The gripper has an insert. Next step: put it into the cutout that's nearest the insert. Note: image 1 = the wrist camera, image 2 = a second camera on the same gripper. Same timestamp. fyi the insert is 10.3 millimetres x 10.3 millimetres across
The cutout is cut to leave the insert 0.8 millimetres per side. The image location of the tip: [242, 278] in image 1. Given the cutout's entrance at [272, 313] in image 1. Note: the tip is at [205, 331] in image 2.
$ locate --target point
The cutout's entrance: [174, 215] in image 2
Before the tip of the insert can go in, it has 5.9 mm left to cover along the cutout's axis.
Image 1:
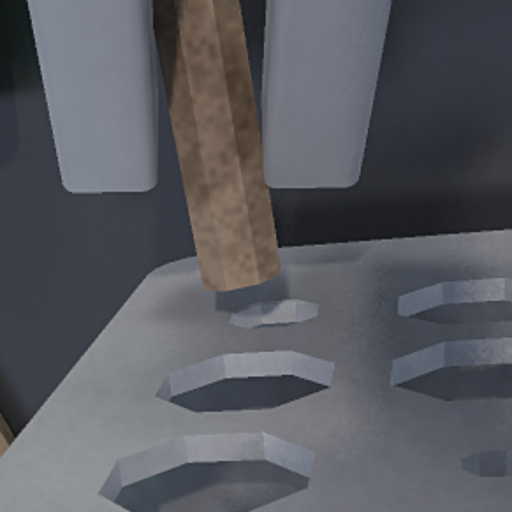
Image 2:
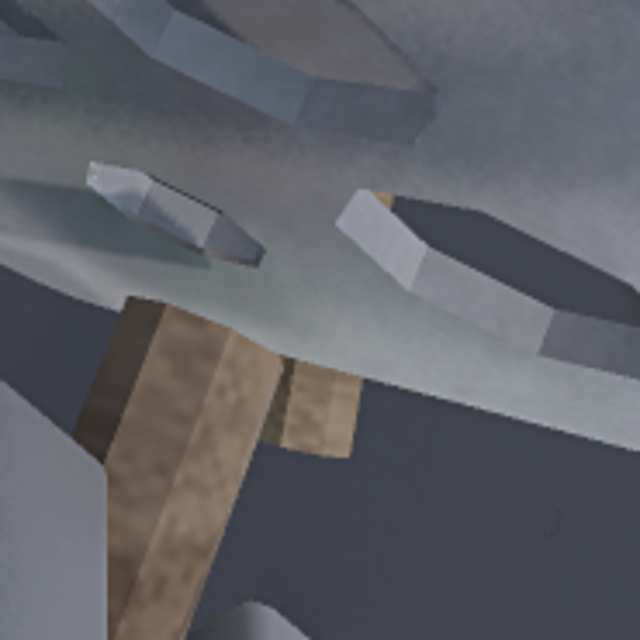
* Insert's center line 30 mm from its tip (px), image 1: [196, 17]
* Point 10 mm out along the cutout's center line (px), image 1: [267, 236]
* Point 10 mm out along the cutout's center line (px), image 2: [106, 356]
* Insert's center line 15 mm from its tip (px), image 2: [115, 566]
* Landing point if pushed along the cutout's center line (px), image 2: [244, 248]
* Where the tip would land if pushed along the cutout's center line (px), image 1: [246, 323]
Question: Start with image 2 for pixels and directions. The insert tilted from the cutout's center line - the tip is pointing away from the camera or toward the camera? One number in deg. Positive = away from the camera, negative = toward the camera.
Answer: -4.0
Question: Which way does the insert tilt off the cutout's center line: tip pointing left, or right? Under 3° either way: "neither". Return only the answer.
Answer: Left
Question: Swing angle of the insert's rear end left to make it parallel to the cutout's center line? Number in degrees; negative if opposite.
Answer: 3.9
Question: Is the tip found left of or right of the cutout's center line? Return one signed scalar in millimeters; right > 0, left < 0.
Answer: 4.9
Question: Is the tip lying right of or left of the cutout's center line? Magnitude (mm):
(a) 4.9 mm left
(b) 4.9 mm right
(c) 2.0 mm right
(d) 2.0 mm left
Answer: b
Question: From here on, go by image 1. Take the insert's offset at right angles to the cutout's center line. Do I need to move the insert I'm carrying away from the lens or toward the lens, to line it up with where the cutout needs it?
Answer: I need to move it away from the lens.
